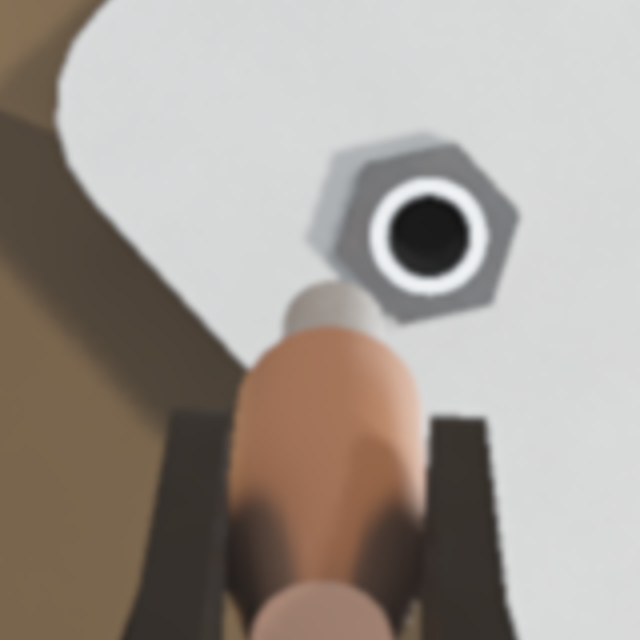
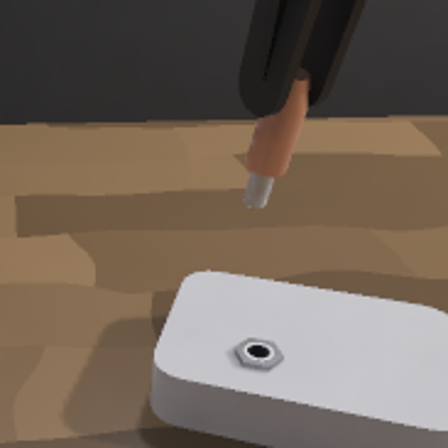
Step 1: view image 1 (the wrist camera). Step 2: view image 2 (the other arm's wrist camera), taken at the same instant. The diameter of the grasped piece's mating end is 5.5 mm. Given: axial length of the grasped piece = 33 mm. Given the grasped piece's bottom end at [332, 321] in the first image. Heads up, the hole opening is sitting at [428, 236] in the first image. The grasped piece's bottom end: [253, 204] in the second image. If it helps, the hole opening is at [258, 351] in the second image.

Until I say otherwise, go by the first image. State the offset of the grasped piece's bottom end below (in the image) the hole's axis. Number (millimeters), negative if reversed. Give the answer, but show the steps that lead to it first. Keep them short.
Leading end at [332, 321], hole at [428, 236]
Gap along the axis ≈ 43.4 mm
Pushed straight in, it lands at [339, 186]
Its miss has a component of 49.7 px toward the top of the picture
Scale that way ≈ 14.38 px/mm
Offset = 49.7 / 14.38 = 3.5 mm
Answer: -3.5
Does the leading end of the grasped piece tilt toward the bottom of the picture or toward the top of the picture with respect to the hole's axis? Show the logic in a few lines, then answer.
Leading end at [332, 321]
30 mm back along its center line: [322, 604]
If it were straight, that would be at [325, 468]
The difference has a component of 140.0 px toward the bottom of the picture
At about 22.66 px/mm, that's 140.0 / 22.66 = 6.2 mm
Its back end leans asin(6.2 / 30) = 12° that way, so its leading end points toward the top of the picture
Answer: up
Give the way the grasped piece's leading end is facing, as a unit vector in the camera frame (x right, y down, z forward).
[-0.01, -0.21, 0.98]
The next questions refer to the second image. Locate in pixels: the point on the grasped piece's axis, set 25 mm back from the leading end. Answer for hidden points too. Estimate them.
[283, 109]
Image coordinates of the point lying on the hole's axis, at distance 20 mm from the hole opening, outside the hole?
[269, 288]
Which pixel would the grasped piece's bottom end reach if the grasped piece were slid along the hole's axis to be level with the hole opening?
[232, 351]
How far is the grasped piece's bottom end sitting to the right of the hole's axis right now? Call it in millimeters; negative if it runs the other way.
-6.8
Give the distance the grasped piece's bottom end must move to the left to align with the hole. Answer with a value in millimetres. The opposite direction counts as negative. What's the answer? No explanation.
-6.8
